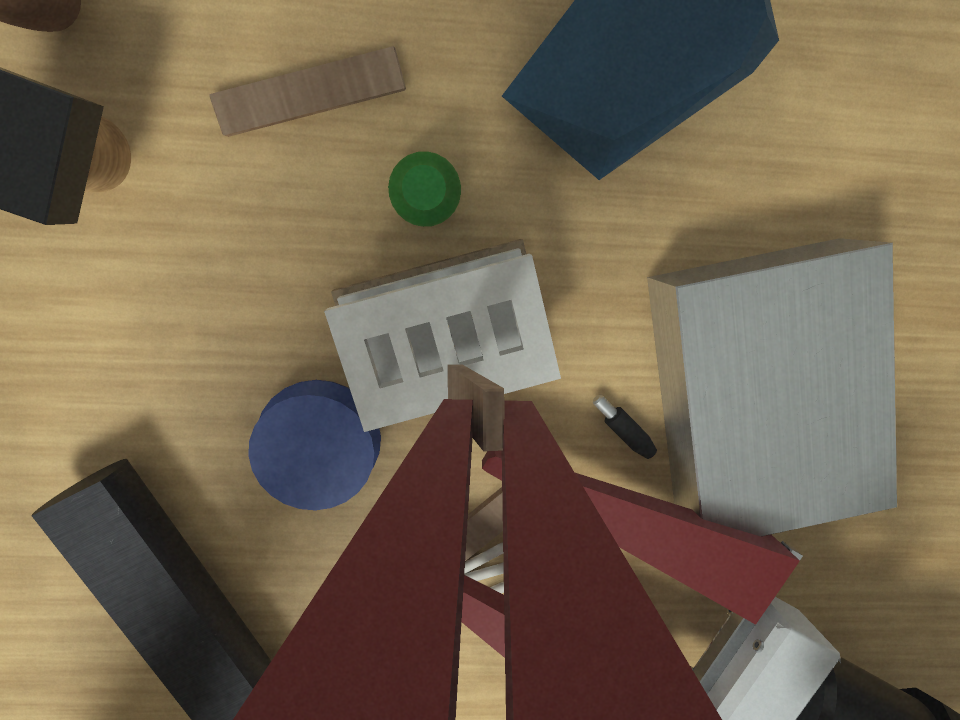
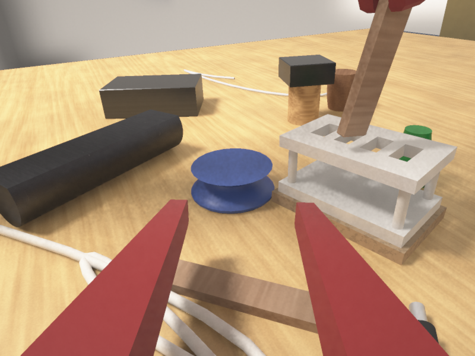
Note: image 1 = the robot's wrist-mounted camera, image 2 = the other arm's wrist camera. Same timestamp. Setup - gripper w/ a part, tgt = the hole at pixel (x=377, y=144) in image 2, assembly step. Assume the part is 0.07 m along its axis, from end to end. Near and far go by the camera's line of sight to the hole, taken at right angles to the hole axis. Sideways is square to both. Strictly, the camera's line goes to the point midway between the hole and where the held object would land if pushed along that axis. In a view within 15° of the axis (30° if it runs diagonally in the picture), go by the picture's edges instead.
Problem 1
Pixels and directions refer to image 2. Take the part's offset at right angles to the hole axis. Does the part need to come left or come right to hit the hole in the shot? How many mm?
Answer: Right, 13 mm
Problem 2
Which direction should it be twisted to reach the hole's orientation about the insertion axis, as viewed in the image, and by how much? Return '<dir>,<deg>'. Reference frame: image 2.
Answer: counterclockwise,15
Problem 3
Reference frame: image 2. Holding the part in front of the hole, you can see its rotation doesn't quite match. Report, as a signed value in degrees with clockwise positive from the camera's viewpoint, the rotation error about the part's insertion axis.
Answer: +15 degrees
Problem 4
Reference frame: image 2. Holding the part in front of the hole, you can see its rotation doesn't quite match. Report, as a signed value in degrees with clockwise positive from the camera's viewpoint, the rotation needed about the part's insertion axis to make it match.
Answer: -15 degrees
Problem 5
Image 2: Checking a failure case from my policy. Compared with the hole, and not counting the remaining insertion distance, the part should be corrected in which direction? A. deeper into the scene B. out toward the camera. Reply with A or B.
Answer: A
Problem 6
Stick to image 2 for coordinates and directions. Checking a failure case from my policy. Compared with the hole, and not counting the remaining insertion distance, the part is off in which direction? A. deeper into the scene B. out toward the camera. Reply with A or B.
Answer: B
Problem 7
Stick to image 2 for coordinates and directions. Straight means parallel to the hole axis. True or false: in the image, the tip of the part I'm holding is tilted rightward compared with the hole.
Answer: False
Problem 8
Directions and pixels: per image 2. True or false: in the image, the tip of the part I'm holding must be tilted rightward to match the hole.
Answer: True
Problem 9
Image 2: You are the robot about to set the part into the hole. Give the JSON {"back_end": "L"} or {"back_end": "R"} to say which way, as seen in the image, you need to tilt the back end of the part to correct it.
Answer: {"back_end": "L"}
